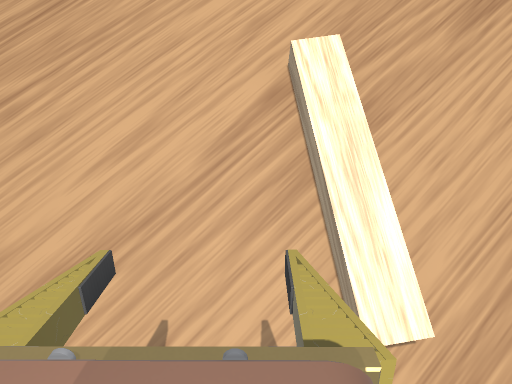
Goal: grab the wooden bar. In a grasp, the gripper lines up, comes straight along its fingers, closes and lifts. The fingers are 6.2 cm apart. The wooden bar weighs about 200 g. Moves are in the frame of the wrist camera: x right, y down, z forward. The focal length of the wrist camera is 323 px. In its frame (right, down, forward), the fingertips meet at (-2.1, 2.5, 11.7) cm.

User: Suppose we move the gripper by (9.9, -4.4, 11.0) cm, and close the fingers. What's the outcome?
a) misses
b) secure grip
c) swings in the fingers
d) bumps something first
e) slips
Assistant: a
